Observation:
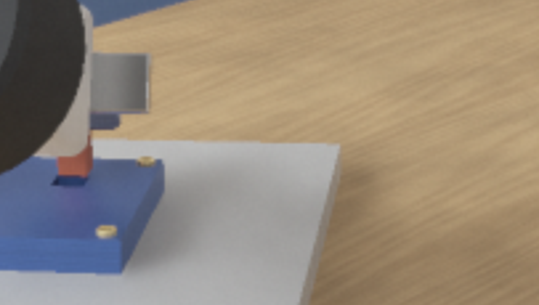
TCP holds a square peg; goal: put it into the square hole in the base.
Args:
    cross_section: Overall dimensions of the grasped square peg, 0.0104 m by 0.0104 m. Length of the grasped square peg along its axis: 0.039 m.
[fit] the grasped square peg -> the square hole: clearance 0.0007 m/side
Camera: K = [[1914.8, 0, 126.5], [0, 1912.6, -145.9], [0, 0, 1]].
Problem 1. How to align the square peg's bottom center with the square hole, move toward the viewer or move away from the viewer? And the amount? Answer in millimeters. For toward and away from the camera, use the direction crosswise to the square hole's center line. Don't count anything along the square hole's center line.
Can't tell exactly from this view: probably between 7.0 mm toward and 5.0 mm away. A closer look or another angle would help.
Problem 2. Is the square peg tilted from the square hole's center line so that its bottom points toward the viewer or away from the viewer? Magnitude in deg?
1° toward
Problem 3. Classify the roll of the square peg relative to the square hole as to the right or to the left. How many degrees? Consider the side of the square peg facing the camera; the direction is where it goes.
Unclear from this view: somewhere between 29° left and 14° right. A closer look or another angle would help.
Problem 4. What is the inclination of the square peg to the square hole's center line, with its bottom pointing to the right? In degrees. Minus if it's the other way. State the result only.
0
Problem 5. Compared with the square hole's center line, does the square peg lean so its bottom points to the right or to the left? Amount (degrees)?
0°
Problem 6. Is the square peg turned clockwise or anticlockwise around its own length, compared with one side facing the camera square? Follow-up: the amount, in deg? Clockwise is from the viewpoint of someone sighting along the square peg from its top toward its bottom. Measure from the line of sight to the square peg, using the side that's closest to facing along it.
Hard to tell from this view: probably between 29° clockwise and 13° anticlockwise. I'd look again from closer, or from another side.
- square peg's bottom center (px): [75, 171]
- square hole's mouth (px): [70, 180]
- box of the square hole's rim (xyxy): [50, 175, 90, 186]
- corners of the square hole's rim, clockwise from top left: [57, 175], [90, 175], [83, 186], [50, 186]
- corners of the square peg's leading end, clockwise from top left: [64, 167], [93, 167], [86, 176], [58, 175]
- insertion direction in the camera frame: [0.04, 0.99, 0.15]
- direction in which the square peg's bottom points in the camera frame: [0.04, 0.99, 0.13]
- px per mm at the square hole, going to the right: 2.8
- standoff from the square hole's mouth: 2.4 mm
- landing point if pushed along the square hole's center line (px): [76, 178]
